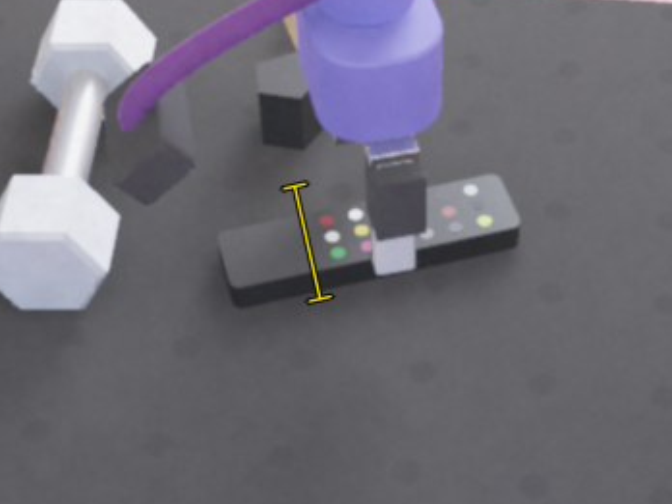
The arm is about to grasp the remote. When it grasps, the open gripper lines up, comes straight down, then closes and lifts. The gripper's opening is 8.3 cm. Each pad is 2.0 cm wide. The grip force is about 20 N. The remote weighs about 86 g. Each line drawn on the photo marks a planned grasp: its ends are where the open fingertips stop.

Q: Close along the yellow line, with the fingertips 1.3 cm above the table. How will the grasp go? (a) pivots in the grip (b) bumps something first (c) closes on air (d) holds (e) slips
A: d
